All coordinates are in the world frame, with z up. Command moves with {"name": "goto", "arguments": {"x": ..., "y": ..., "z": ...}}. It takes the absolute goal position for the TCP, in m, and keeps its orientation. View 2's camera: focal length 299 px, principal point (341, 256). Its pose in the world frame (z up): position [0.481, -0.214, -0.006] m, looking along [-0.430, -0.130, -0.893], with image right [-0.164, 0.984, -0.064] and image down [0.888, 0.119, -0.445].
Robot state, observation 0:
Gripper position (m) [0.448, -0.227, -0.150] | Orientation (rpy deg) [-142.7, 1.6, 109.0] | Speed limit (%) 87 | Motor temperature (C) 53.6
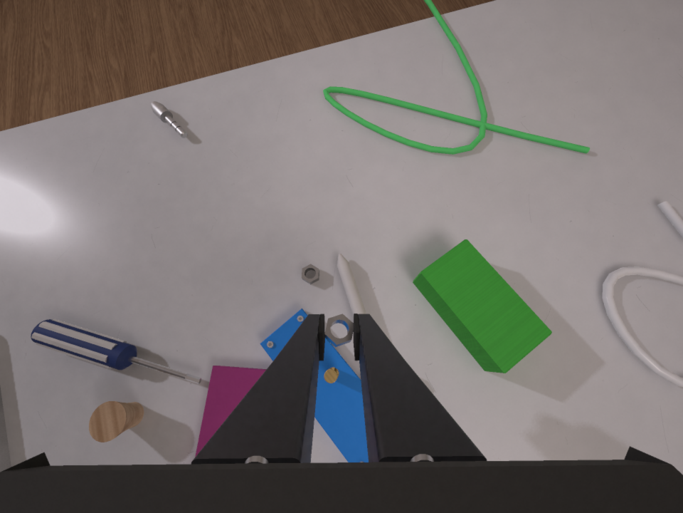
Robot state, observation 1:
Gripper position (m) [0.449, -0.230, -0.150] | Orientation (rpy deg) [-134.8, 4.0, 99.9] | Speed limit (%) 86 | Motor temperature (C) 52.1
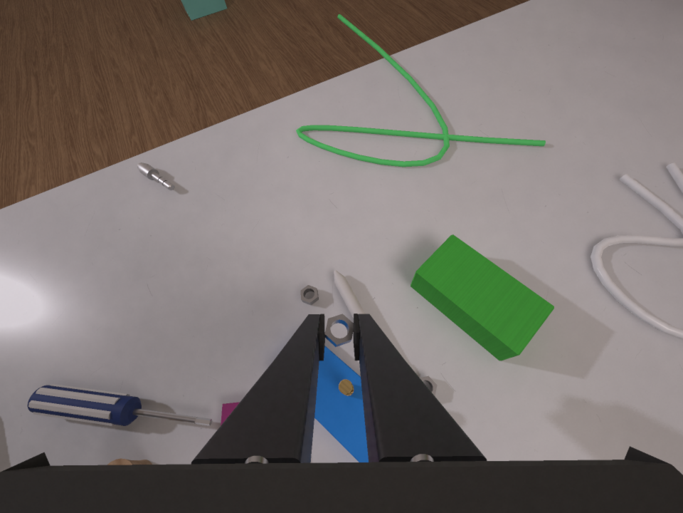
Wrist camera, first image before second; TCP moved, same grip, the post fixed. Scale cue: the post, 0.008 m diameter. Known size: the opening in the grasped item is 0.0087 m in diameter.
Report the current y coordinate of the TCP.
-0.230 m
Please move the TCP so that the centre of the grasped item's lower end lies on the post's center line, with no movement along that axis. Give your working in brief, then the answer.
Now at [0.449, -0.230, -0.150]
Move by [0.022, 0.005, 0.000]
x: 0.449 + 0.022 = 0.471
y: -0.230 + 0.005 = -0.225
z: -0.150 + 0.000 = -0.150
=> {"name": "goto", "arguments": {"x": 0.471, "y": -0.225, "z": -0.150}}
